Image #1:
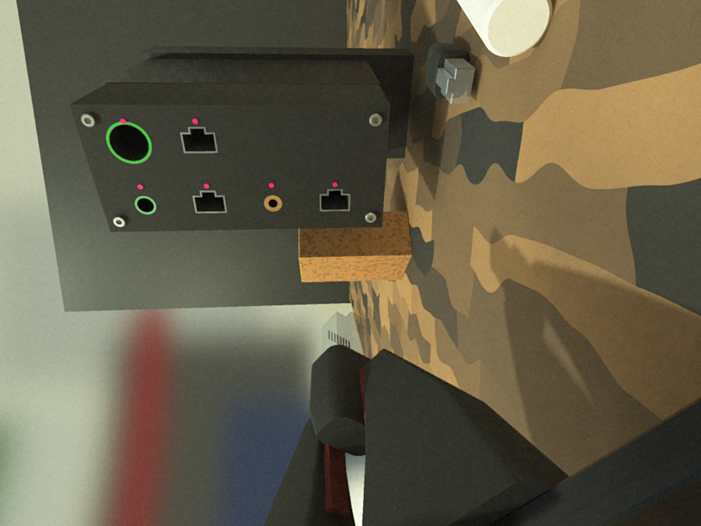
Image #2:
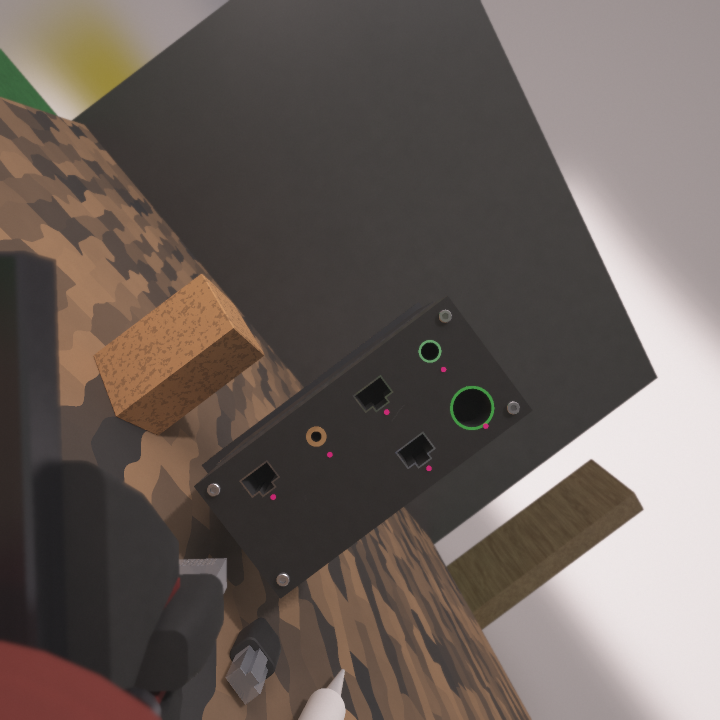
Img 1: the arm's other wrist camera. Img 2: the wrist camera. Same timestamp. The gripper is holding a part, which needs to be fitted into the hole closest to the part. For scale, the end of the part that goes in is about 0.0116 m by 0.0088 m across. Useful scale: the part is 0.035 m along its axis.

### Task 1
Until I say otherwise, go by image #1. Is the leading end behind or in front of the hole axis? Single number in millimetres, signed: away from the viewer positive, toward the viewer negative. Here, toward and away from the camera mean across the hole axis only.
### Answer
-1.1
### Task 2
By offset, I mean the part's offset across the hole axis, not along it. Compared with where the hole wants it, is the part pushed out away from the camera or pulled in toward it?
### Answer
Pulled in
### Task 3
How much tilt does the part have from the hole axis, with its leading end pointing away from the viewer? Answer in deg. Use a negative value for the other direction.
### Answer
0
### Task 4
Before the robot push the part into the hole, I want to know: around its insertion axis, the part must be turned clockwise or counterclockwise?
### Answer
Counterclockwise
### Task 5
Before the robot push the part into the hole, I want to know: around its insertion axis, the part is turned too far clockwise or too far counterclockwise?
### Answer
Too far clockwise
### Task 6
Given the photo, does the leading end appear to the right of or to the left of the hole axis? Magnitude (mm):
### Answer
0.2 mm left
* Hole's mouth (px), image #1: (334, 202)
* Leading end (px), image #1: (346, 327)
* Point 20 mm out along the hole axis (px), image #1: (337, 224)
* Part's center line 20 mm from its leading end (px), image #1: (348, 383)
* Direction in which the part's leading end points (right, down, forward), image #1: [-0.04, -0.55, 0.83]
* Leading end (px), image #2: (200, 573)
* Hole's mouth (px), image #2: (259, 479)
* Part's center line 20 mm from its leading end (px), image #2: (173, 616)
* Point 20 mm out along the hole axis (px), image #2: (249, 493)
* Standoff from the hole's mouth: 81.2 mm
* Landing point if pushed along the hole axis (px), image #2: (261, 480)
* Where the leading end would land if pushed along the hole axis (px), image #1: (334, 200)
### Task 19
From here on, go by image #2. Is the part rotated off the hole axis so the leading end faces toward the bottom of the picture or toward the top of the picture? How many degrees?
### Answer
1 degree down
